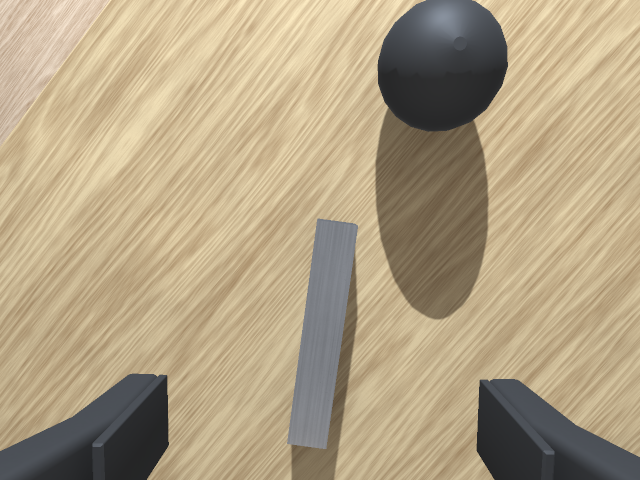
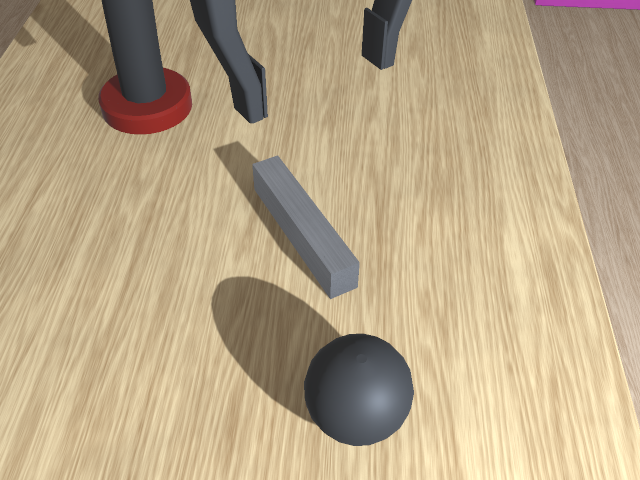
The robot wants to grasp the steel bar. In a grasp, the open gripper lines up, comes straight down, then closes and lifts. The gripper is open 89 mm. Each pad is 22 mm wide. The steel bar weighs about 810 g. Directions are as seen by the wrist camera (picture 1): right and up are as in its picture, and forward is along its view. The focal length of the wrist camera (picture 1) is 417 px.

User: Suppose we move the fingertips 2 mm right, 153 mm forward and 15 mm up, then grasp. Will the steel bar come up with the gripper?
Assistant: Yes.
